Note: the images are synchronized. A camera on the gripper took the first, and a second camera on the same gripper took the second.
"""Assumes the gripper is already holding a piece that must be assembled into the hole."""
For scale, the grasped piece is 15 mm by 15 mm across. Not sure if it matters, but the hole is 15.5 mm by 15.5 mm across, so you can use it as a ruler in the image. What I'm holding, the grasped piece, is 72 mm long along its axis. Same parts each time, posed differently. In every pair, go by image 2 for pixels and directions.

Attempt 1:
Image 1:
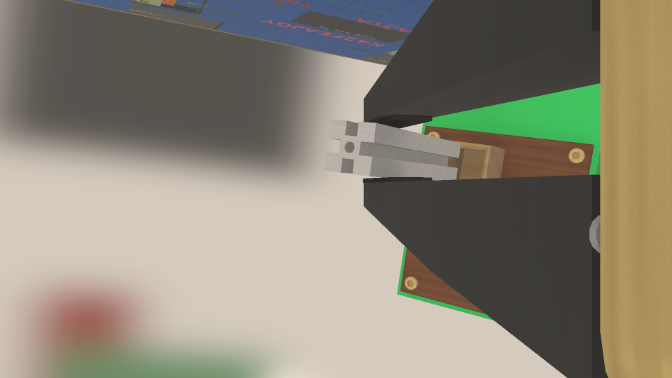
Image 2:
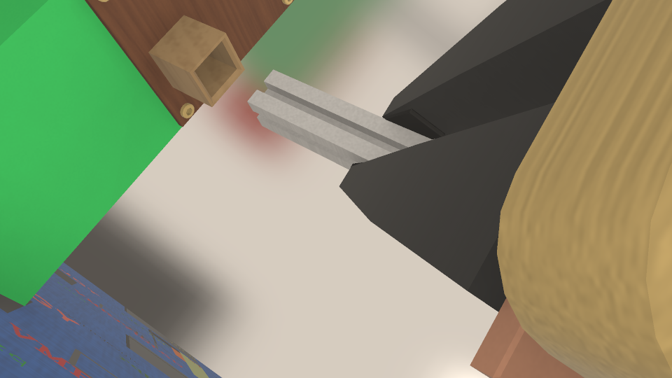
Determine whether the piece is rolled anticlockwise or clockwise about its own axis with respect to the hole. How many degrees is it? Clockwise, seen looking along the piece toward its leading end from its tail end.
anticlockwise, 1.8°

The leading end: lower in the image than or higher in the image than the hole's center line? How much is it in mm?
lower, 1 mm

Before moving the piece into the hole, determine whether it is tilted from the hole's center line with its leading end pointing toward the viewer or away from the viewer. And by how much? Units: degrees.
0.0°

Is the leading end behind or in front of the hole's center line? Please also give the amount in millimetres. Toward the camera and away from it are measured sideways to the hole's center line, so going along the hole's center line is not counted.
behind, 1 mm

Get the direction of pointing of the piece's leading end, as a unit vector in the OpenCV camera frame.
[-0.79, -0.42, 0.44]

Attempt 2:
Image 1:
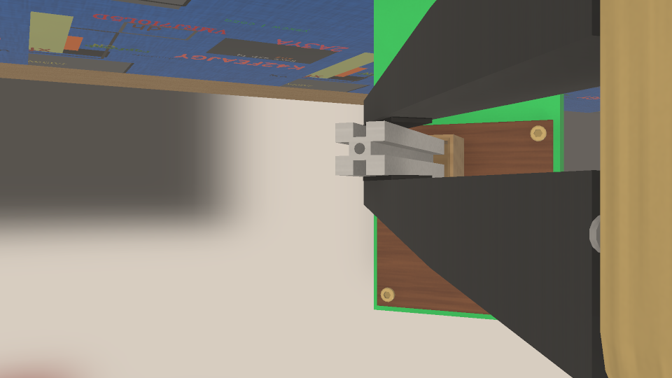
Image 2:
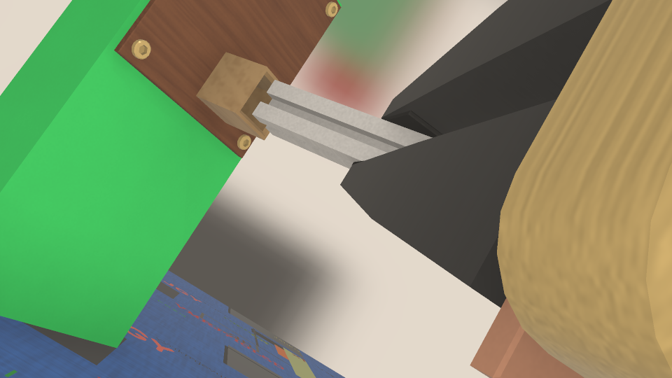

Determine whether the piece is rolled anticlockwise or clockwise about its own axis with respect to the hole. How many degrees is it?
0.0°

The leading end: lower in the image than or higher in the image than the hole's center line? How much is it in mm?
0 mm

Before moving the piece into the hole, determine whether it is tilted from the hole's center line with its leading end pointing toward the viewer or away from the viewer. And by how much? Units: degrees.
0.0°

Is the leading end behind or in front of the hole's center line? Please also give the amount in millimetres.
0 mm

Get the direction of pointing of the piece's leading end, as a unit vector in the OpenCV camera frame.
[-0.76, -0.36, 0.55]

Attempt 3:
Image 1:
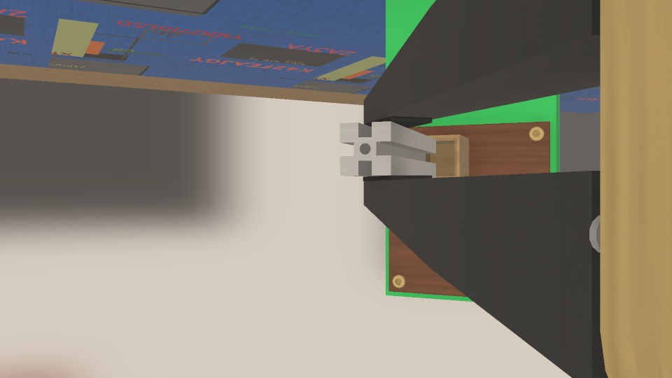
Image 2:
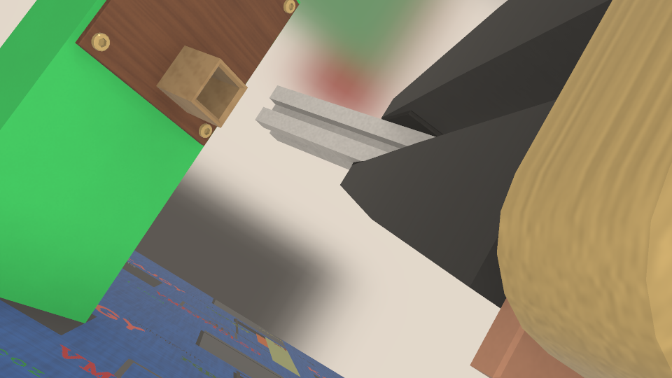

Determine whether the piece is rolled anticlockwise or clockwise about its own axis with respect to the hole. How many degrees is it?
0.0°

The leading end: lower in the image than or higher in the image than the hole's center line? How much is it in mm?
higher, 1 mm

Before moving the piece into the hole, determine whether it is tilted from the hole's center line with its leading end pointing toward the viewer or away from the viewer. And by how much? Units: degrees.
away, 3.5°

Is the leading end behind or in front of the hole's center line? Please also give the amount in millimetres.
behind, 1 mm

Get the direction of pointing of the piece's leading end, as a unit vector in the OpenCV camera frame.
[-0.73, -0.32, 0.60]

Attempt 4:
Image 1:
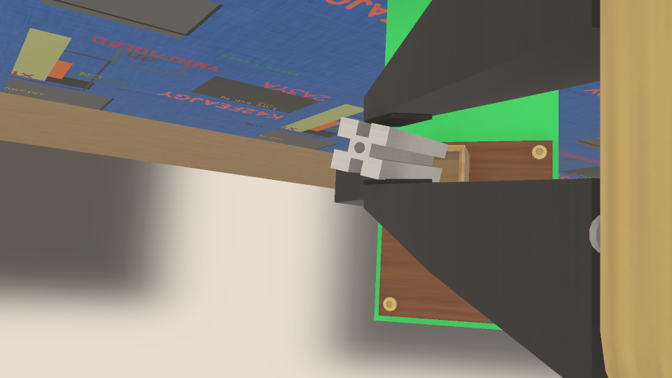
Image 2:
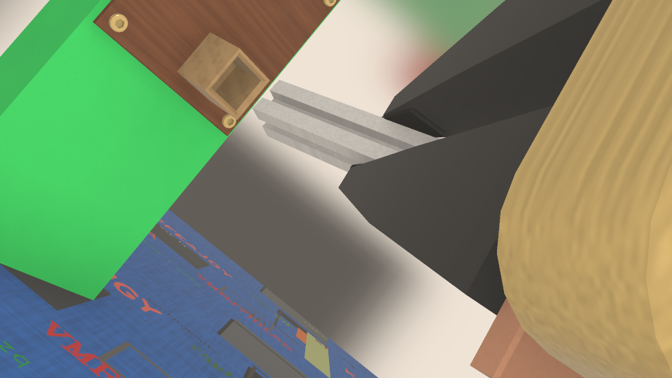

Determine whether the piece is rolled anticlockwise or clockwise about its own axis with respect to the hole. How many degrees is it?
clockwise, 13.3°

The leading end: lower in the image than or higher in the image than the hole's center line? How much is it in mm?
0 mm

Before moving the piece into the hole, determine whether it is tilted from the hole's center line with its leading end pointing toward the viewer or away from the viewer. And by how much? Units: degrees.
toward, 7.2°

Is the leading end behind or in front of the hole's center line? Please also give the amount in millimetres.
behind, 3 mm

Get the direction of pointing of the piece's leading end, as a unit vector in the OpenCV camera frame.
[-0.76, -0.36, 0.55]

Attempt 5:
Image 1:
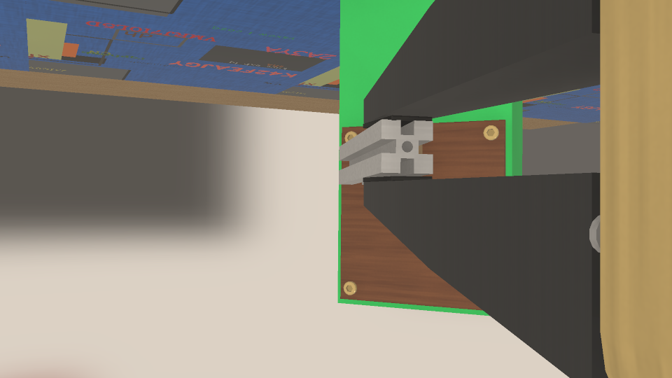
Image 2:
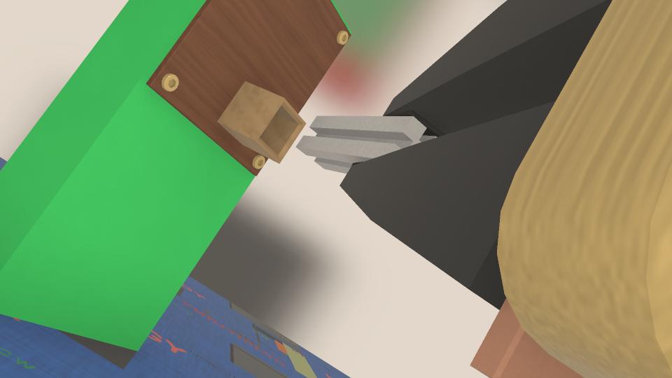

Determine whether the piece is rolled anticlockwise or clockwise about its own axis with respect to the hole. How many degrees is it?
0.0°

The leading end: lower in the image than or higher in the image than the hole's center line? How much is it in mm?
higher, 3 mm

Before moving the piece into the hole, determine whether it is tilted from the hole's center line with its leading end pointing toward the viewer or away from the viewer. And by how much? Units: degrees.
away, 33.0°

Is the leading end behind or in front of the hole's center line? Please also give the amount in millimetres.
behind, 7 mm

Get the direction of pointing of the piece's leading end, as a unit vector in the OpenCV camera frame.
[-0.40, -0.11, 0.91]
